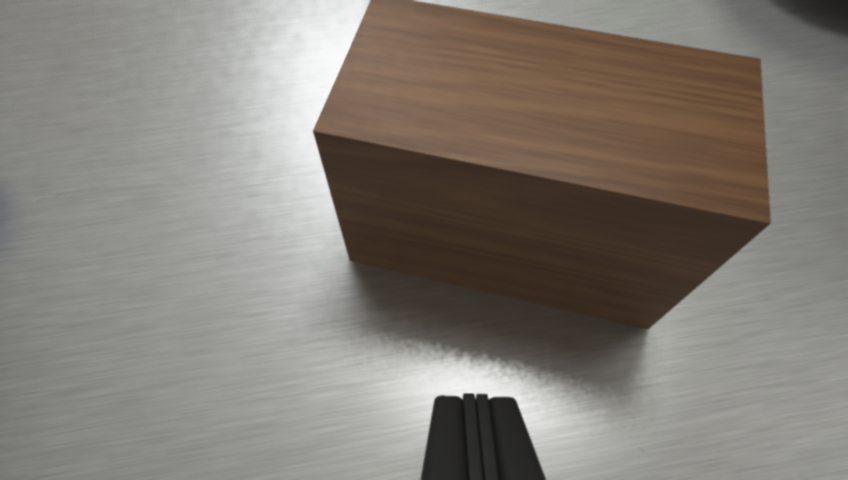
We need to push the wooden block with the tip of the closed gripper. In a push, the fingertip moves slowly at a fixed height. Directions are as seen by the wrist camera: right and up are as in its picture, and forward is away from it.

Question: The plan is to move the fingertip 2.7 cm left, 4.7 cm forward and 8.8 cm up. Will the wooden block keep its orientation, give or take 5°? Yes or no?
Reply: No

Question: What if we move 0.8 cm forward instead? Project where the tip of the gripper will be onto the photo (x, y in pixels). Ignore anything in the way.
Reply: [470, 405]
